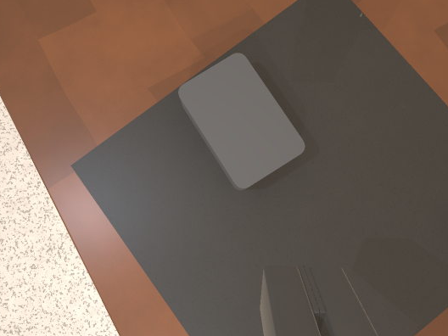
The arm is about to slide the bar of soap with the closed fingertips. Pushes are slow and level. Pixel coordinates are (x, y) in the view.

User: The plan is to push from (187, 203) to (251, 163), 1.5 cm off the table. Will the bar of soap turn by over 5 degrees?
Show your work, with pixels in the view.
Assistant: In the view, it goes mostly right.
The center of mass is at (239, 123).
The push's line passes below the center of mass.
Pushing right, below the center of mass, turns it counterclockwise.
Answer: Yes.
